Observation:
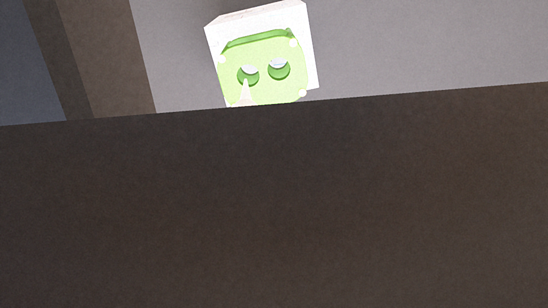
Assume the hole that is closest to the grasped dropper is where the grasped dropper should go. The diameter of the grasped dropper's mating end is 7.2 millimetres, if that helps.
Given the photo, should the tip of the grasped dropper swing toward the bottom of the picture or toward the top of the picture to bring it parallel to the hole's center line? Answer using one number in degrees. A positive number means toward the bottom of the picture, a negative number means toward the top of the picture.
0

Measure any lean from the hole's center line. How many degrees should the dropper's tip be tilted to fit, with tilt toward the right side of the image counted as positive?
3°

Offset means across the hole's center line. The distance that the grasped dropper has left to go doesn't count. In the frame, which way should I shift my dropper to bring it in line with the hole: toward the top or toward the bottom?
bottom

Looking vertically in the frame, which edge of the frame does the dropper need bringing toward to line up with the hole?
The bottom edge
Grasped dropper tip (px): [245, 79]
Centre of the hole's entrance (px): [248, 76]
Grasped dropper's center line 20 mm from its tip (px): [245, 89]
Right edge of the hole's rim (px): [259, 76]
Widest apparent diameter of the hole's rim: 23 px
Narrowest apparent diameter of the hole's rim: 22 px
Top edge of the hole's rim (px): [247, 64]
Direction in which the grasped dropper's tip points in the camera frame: [-0.07, -0.45, 0.89]

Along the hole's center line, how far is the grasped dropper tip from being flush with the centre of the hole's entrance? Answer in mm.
Can't tell exactly when looking along the axis: roughly 17 to 40 mm. A look from the side would help.
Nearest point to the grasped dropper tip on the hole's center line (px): [245, 87]
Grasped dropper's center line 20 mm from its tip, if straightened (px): [243, 89]
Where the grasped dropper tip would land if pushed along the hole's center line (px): [247, 69]
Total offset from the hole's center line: 4 mm
